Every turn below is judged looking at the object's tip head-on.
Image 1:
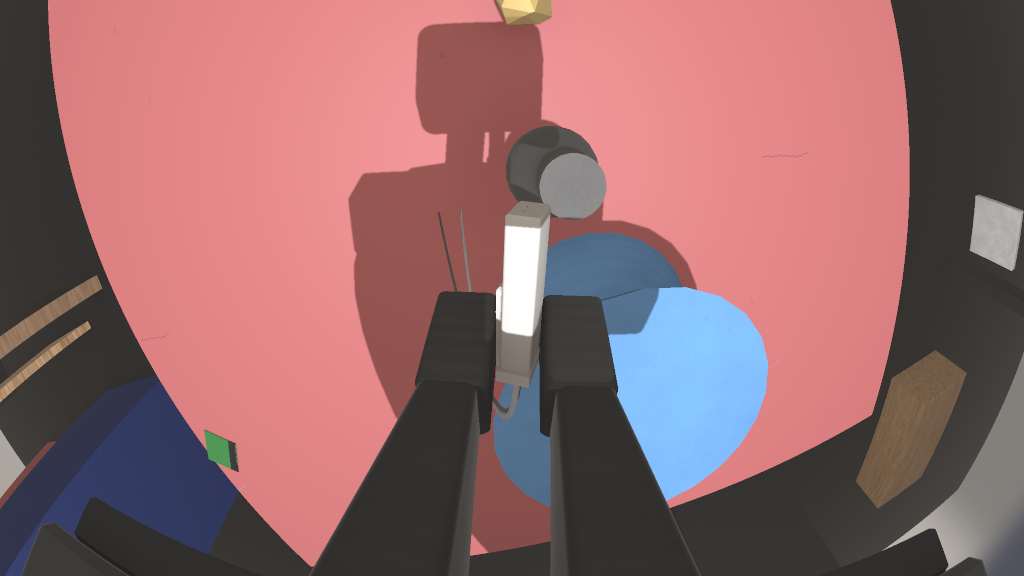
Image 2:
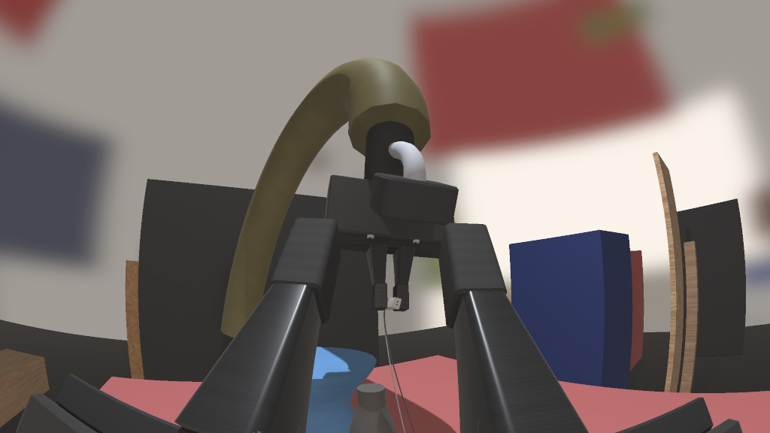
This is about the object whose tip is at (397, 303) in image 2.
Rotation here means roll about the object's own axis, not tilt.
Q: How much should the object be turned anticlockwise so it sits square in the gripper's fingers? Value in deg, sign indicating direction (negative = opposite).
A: 13
